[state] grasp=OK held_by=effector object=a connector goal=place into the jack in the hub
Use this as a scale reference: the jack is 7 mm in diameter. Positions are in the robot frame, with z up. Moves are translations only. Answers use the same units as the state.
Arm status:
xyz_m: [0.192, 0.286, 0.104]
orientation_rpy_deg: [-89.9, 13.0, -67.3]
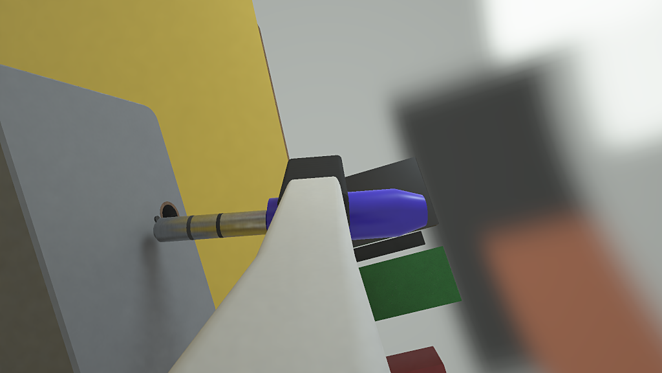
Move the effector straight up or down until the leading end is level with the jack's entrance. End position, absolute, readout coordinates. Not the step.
[0.192, 0.286, 0.101]
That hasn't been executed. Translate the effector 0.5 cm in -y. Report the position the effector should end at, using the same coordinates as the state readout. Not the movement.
[0.192, 0.281, 0.104]
